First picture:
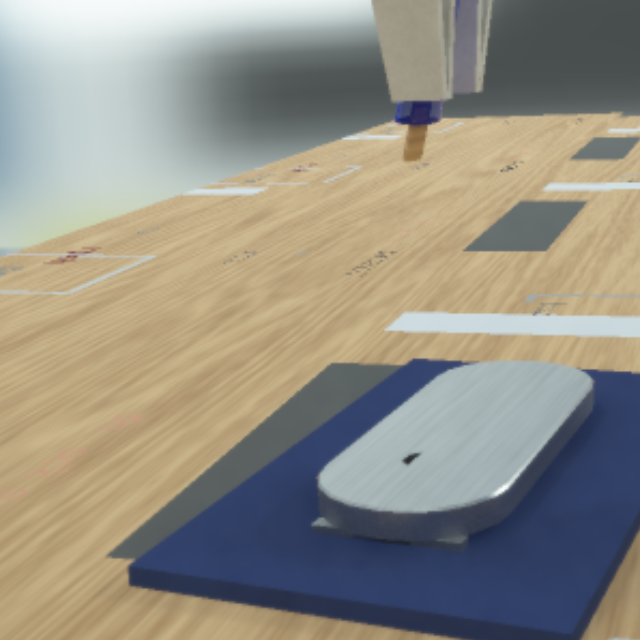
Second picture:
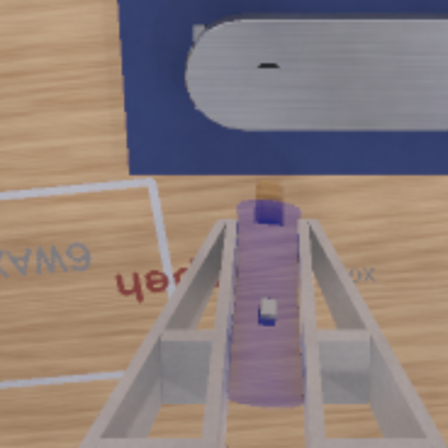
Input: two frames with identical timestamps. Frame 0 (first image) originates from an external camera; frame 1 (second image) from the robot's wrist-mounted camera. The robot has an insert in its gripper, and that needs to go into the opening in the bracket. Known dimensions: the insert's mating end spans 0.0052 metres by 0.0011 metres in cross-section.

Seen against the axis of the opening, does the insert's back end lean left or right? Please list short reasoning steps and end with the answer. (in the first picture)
Leading end at [410, 160]
10 mm back along its center line: [422, 96]
If it were straight, that would be at [407, 94]
The difference has a component of 14.1 px right
At about 6.61 px/mm, that's 14.1 / 6.61 = 2.1 mm
Its back end leans asin(2.1 / 10) = 12° that way, so its leading end points left
=> Right
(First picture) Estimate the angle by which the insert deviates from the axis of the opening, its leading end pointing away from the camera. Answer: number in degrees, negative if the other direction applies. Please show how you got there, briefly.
If it were straight, the insert would be seen about 84° from end-on
It's seen about 78° from end-on
Its back end leans 84 - 78 = 6° toward the camera, so its leading end points away from the camera
=> 6
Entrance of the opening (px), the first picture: [410, 458]
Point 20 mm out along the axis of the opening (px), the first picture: [405, 340]
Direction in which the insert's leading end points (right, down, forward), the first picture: [-0.15, 0.92, 0.35]
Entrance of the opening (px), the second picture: [268, 65]
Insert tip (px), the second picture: [270, 182]
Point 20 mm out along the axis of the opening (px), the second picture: [268, 102]
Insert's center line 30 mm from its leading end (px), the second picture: [265, 334]
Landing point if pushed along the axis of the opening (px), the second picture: [271, 72]
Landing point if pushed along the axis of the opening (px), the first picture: [421, 457]
